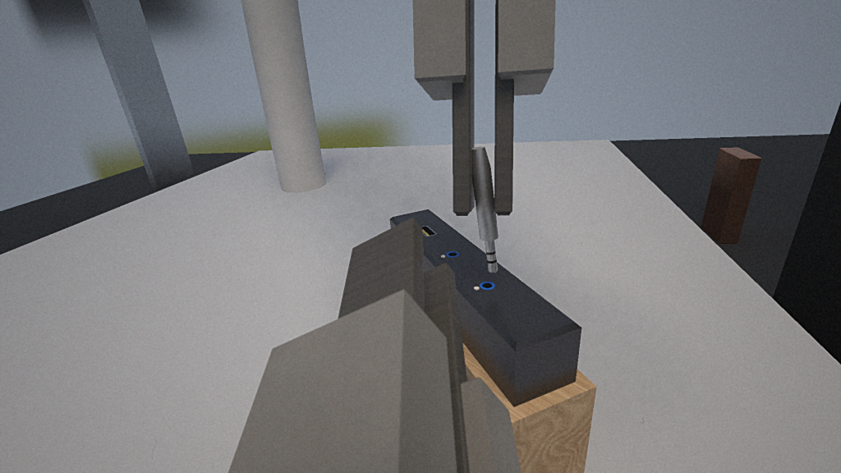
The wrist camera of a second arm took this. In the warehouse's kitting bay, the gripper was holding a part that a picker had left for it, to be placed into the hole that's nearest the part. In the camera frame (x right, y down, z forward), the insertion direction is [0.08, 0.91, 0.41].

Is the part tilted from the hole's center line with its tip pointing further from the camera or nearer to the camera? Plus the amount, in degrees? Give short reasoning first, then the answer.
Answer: If it were straight, the part would be seen about 60° from end-on
It's seen about 63° from end-on
Its top leans 63 - 60 = 3° further from the camera, so its tip points nearer to the camera
So: Nearer, 3°

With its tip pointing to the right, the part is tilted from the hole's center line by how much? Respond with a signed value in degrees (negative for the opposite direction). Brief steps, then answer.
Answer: Tip at (493, 271)
30 mm back along its center line: (484, 196)
If it were straight, that would be at (493, 196)
The difference has a component of 9.0 px to the left
At about 2.88 px/mm, that's 9.0 / 2.88 = 3.1 mm
Its top leans asin(3.1 / 30) = 6° that way, so its tip points to the right
So: 6

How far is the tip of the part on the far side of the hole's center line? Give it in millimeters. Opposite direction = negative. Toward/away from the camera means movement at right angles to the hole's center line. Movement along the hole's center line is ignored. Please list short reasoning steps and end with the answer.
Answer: Tip at (493, 271), hole at (487, 285)
Gap along the axis ≈ 7.6 mm
Pushed straight in, it lands at (493, 288)
Its miss has a component of 2.7 px nearer to the camera
Scale that way ≈ 1.37 px/mm
Offset = 2.7 / 1.37 = 2.0 mm
So: -2.0

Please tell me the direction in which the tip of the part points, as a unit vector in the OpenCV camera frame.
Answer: [0.17, 0.92, 0.35]

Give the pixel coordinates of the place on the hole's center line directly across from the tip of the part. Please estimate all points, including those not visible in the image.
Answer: (487, 268)
